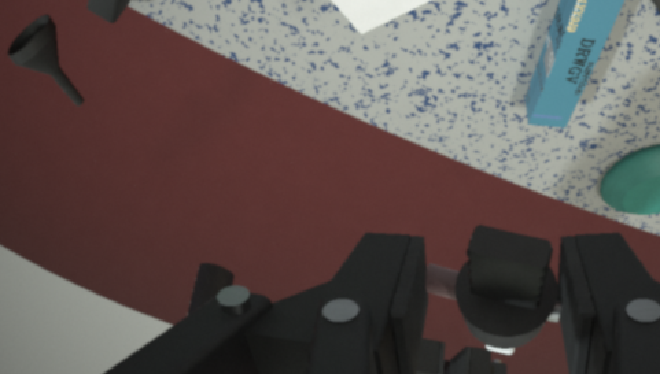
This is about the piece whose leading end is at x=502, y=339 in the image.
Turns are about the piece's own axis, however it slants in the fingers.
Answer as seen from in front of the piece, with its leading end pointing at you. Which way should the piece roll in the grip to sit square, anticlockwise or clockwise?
Clockwise

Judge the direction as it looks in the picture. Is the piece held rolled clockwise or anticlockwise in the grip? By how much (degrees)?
15° clockwise

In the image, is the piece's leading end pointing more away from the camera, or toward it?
Away

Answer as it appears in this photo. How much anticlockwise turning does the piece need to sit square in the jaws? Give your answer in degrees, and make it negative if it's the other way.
15
